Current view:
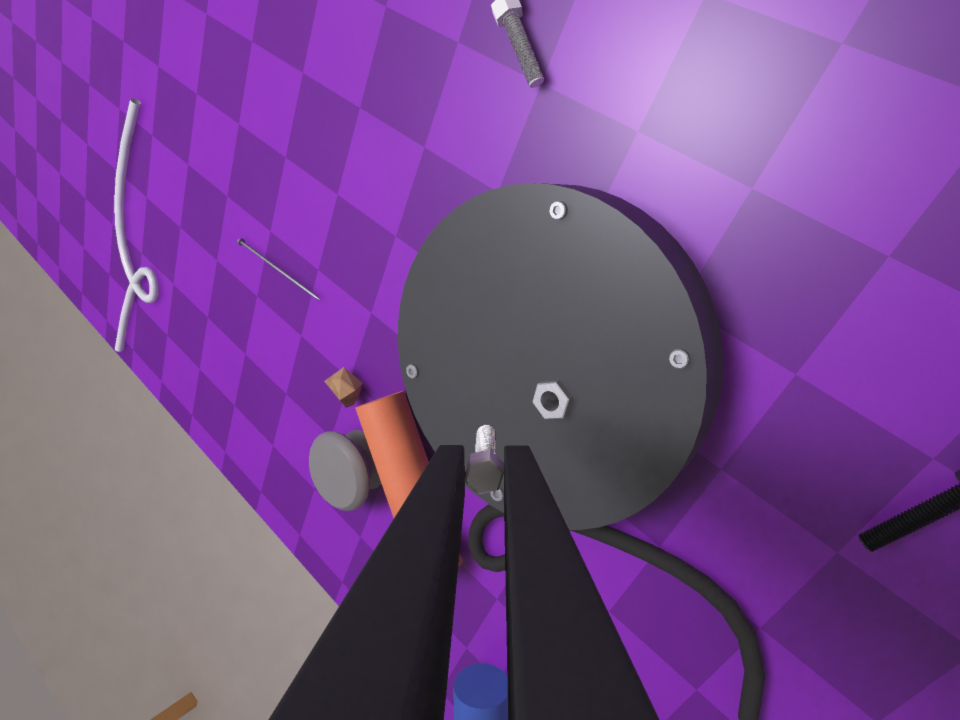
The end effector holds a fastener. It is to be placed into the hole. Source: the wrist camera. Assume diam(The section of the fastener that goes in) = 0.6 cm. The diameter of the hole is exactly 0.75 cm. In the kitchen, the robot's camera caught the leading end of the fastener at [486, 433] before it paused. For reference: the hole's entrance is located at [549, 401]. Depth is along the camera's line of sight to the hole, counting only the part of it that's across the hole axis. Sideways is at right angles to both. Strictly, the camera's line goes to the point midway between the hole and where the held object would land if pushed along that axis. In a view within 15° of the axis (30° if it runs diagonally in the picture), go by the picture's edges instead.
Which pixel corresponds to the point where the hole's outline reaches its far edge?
[542, 405]
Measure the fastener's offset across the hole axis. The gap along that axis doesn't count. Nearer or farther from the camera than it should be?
farther
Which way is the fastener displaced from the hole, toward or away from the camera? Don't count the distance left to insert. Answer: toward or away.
away
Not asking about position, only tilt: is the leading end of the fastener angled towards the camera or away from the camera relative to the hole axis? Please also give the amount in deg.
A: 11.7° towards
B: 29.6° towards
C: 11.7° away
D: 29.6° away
D
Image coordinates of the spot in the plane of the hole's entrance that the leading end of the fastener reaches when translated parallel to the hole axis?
[546, 400]
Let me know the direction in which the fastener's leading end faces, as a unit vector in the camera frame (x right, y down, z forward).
[0.03, -0.24, 0.97]
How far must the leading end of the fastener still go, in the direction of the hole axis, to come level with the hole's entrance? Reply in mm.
37.6 mm
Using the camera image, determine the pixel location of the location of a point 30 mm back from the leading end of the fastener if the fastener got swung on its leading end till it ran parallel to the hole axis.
[422, 468]
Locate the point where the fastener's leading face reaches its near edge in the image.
[493, 427]
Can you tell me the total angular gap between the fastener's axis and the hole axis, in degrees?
34.1°
